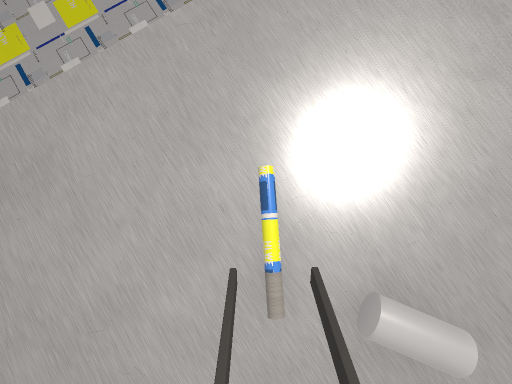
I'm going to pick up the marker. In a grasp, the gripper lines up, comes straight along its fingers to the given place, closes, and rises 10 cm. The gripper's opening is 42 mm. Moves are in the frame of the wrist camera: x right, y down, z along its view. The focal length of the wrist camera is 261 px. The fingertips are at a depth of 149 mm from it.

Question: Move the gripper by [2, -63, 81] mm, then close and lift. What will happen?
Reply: The fingers miss it, and close on air.

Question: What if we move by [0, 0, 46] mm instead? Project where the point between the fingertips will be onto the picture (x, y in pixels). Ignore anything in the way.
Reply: [269, 255]

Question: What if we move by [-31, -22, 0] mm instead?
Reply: [219, 237]

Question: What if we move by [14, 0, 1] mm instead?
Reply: [298, 275]

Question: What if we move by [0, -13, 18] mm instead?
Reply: [271, 246]

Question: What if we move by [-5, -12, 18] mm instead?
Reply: [264, 248]

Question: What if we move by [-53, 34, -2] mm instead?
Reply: [180, 338]

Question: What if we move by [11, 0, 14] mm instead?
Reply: [290, 268]

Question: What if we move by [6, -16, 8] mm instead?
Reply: [282, 244]
